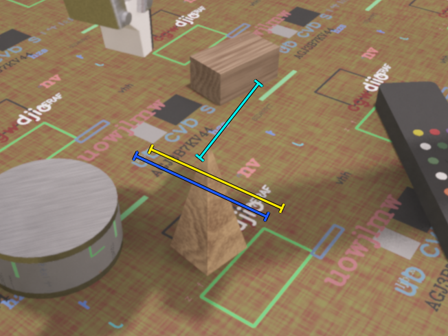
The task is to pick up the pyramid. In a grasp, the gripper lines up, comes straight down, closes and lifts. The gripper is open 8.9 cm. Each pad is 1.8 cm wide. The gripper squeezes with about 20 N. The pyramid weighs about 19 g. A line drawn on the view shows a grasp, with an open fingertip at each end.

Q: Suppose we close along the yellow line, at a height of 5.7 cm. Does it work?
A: Yes.
